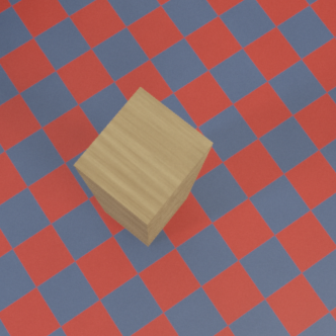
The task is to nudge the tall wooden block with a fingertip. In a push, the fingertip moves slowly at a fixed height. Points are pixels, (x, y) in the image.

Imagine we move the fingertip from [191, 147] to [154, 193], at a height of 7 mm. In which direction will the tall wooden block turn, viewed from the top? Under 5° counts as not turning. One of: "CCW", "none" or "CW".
none
